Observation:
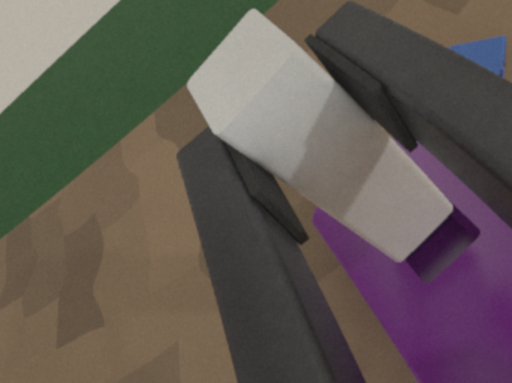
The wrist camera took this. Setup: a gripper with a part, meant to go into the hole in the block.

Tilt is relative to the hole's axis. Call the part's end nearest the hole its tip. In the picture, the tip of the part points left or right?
right

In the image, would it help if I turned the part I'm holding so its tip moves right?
No

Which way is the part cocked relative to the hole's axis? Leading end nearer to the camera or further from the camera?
Further

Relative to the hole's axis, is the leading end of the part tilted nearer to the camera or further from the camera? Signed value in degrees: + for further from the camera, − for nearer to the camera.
5.2

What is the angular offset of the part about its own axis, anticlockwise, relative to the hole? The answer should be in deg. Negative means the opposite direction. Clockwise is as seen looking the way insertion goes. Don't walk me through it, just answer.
-2.5

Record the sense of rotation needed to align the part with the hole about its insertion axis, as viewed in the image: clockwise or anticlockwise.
anticlockwise

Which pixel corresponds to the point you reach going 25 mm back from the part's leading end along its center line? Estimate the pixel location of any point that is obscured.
(372, 181)

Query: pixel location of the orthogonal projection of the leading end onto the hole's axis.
(419, 211)

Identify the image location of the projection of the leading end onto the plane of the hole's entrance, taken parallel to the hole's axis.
(422, 237)

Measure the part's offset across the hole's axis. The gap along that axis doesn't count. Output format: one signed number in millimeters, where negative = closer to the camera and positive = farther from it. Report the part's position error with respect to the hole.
2.8

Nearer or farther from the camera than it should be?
farther

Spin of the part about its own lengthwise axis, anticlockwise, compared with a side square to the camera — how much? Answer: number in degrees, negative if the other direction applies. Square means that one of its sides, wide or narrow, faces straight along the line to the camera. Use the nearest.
-6.1

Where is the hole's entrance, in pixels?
(434, 237)

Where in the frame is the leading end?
(406, 212)

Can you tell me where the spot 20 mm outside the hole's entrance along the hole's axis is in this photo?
(417, 208)

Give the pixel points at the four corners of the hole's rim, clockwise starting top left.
(388, 240), (440, 192), (483, 232), (426, 285)
